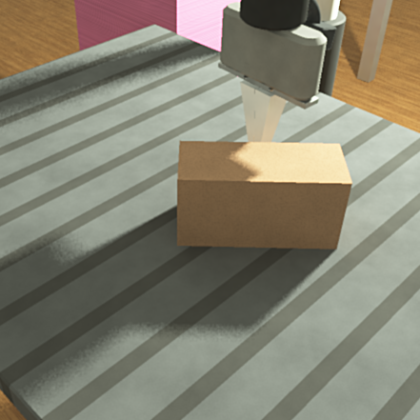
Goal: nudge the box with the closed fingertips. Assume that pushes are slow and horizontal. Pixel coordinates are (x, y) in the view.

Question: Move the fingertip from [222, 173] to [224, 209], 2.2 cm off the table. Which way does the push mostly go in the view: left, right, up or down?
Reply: down

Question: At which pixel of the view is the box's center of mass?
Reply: [258, 194]

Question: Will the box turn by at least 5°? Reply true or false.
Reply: true
